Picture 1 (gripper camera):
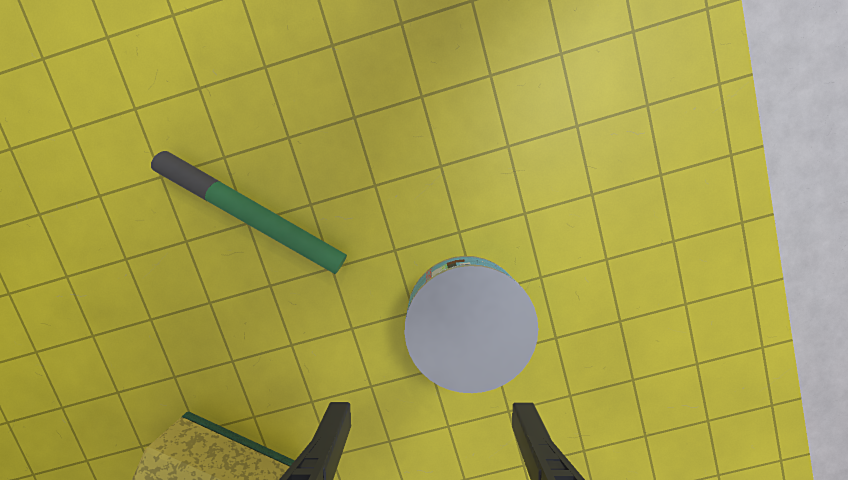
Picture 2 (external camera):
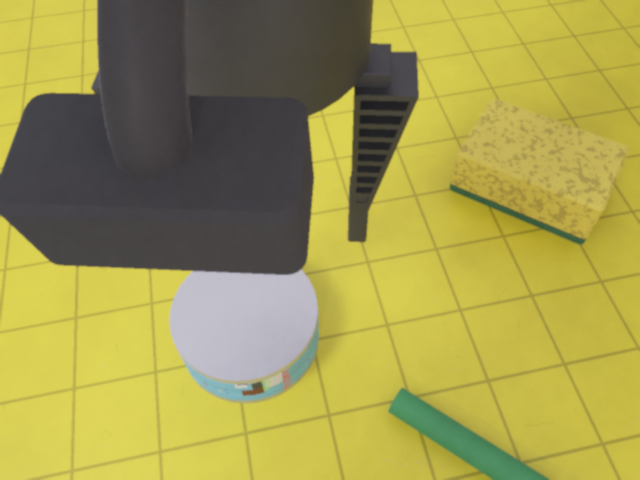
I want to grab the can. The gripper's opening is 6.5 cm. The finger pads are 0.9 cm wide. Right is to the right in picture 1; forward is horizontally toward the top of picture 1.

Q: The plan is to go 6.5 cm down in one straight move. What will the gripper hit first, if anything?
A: Nothing
